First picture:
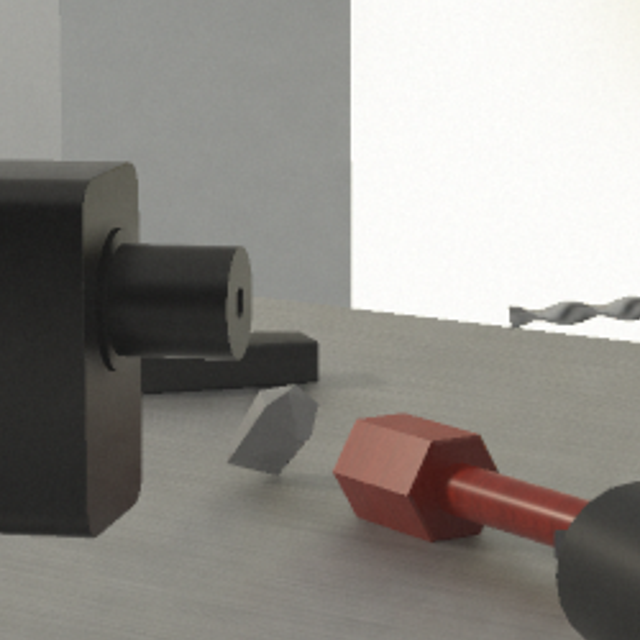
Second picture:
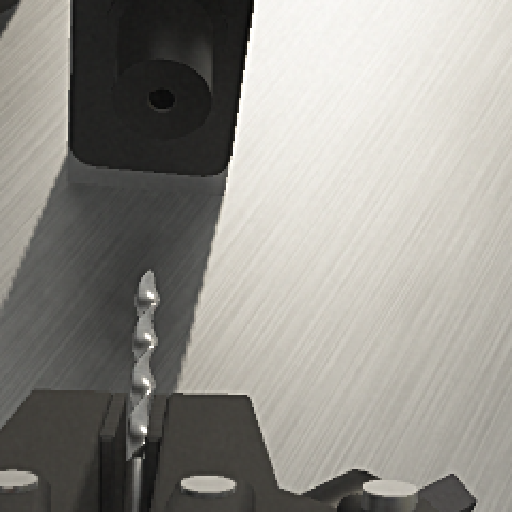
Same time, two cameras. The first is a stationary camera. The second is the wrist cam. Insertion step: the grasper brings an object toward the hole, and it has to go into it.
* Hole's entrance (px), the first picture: (240, 302)
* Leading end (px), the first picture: (510, 317)
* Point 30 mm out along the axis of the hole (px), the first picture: (470, 309)
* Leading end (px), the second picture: (148, 279)
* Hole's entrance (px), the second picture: (161, 100)
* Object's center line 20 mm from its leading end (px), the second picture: (142, 387)
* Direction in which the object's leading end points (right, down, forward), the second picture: [0.01, -0.74, 0.67]
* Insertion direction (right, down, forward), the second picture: [0.02, -0.81, 0.59]
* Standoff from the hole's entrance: 35.1 mm
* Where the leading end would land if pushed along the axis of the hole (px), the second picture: (160, 104)
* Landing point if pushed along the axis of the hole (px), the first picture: (239, 309)
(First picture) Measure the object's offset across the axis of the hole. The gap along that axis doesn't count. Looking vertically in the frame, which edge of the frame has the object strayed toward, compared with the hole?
The bottom edge
